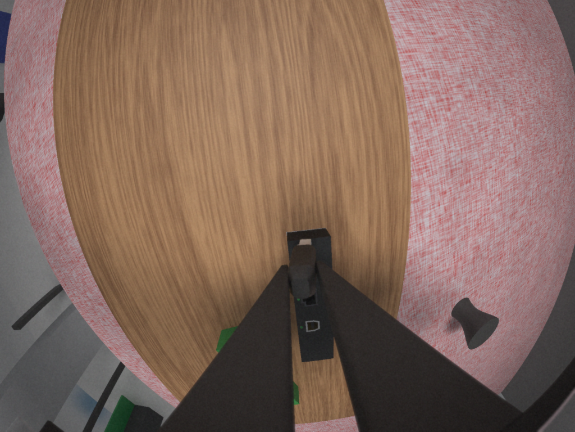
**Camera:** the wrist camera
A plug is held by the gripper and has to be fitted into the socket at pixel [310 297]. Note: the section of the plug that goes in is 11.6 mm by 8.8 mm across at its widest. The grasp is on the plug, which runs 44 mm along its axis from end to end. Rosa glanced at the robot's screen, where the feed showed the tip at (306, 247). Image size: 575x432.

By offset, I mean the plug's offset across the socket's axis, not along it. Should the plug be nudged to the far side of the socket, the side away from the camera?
Yes

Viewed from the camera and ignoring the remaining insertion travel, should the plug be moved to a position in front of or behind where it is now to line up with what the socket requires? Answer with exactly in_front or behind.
behind

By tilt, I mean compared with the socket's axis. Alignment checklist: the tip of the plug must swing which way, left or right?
left

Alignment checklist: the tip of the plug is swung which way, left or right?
right

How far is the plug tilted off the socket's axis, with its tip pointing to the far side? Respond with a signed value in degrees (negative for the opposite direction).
-3

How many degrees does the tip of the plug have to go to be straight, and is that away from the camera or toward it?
3°, away from the camera

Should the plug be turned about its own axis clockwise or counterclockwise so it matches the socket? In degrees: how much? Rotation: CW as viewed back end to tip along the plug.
0°

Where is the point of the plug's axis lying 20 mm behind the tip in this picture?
(304, 263)

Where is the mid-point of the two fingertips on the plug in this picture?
(301, 268)

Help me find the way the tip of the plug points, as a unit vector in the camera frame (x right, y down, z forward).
[0.13, -0.30, 0.94]

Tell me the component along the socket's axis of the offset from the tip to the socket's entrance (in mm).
1.1

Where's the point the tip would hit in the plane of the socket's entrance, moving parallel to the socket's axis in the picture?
(306, 246)
